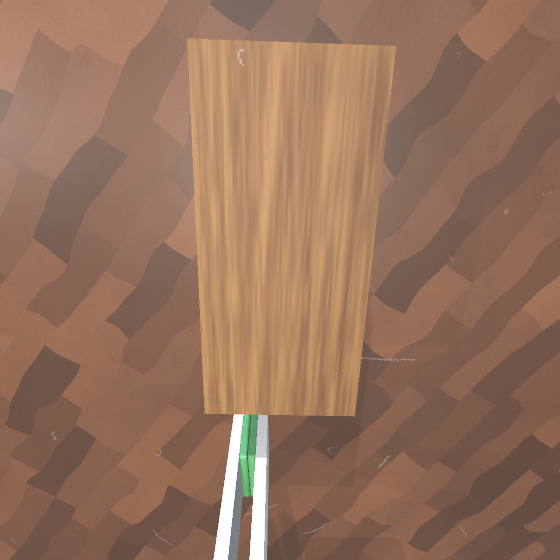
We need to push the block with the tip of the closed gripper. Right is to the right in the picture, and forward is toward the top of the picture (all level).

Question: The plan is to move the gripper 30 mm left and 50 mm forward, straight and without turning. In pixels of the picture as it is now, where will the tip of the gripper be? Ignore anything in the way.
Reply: (150, 299)

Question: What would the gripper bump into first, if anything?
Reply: Nothing

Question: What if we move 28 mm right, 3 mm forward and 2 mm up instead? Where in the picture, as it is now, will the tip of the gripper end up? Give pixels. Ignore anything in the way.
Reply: (331, 425)
